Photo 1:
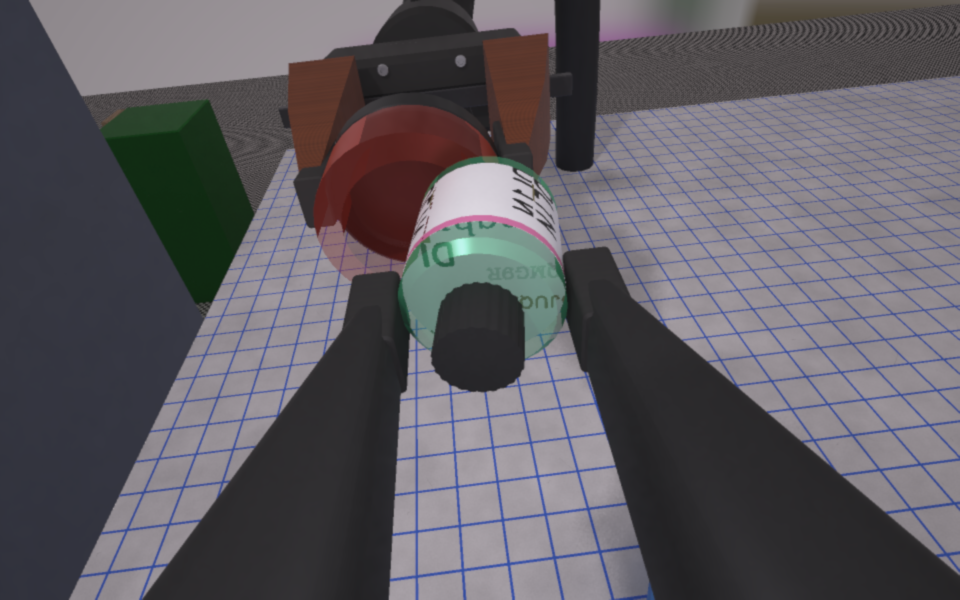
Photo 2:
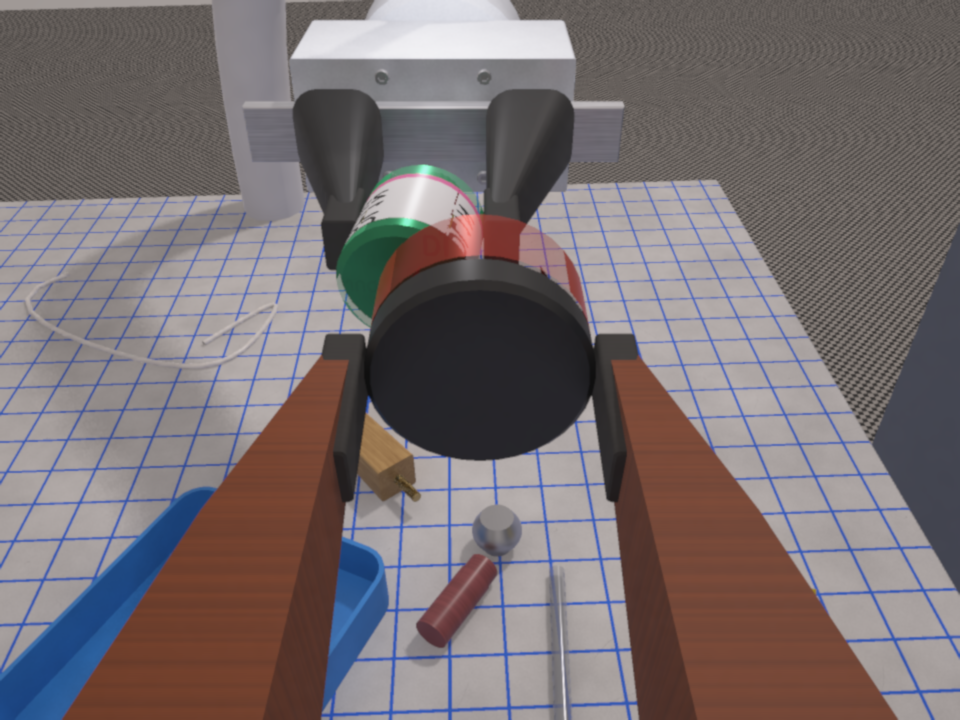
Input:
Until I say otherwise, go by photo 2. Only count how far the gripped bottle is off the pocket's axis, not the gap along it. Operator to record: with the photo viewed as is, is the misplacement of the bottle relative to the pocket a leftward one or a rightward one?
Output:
Leftward
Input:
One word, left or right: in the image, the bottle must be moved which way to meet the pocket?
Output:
right
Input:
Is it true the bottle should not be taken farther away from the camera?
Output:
No
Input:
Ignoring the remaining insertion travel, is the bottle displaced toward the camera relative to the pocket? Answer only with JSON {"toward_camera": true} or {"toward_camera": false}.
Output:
{"toward_camera": true}
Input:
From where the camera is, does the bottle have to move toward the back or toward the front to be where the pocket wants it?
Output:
back
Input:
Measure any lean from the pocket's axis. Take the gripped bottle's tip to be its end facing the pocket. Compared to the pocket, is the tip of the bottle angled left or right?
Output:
Left.
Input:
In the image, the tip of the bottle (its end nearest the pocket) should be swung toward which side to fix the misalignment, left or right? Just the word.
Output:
right
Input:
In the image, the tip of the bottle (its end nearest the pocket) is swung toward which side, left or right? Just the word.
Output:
left
